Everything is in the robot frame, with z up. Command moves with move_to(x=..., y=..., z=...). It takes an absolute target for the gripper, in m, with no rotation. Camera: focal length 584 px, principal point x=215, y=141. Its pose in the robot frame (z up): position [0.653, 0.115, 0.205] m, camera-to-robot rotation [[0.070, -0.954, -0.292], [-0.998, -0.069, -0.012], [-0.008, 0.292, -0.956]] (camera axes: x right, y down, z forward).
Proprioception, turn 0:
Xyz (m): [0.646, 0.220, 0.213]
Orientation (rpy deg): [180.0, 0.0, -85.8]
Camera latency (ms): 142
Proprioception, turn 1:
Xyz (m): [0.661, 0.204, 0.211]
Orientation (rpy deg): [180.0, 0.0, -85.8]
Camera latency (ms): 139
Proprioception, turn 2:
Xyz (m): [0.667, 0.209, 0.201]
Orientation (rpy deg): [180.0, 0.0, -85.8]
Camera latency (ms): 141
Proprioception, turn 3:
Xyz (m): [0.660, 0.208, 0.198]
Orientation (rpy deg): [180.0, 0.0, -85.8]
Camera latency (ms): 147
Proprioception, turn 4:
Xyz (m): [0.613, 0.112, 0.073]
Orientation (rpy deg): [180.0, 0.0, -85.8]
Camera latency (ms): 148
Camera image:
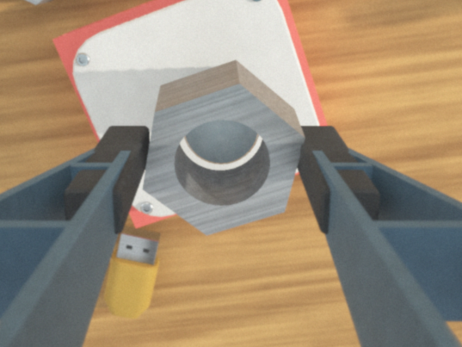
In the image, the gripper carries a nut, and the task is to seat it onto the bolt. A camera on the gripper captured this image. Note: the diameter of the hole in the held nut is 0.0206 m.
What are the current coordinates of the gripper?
[0.613, 0.112, 0.073]
